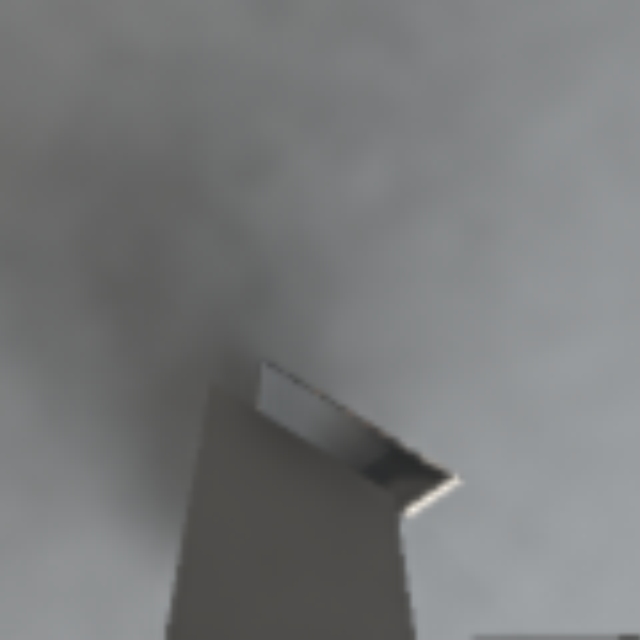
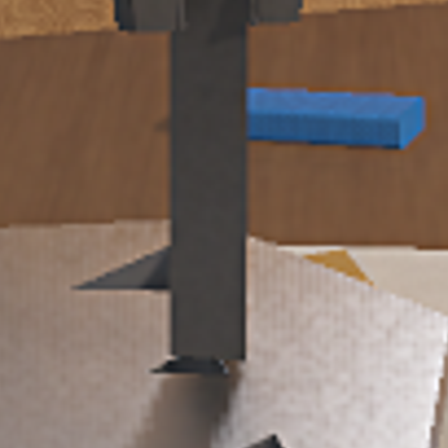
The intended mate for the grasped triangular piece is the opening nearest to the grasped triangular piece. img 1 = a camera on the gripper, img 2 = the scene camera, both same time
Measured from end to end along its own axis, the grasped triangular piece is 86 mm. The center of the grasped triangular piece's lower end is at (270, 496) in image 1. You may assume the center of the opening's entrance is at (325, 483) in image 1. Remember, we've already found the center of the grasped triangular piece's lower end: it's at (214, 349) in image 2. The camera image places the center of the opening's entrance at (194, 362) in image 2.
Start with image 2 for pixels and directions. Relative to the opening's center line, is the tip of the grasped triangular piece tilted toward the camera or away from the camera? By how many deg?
toward, 1.2 degrees
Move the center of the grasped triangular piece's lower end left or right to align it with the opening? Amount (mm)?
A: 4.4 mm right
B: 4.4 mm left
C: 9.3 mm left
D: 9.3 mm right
B
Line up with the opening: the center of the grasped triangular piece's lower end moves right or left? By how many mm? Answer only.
left, 4.4 mm
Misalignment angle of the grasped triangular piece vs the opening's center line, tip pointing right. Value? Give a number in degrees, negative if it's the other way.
-5.0
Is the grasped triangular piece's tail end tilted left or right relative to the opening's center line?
right
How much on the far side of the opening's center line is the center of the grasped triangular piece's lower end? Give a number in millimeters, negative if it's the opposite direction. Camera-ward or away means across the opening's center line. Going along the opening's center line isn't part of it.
1.2
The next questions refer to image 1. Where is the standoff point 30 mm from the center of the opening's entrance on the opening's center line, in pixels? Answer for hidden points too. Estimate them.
(369, 598)
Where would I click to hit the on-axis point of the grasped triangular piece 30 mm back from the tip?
(264, 620)
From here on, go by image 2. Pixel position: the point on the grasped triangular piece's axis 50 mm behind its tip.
(214, 124)
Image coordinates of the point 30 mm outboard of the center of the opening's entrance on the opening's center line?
(182, 230)
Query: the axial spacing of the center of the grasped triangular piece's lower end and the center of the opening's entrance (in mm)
1.9 mm
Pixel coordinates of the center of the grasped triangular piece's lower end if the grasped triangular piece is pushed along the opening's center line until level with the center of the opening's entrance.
(215, 357)
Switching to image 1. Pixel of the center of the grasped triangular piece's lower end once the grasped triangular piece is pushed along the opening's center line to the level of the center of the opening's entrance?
(268, 490)
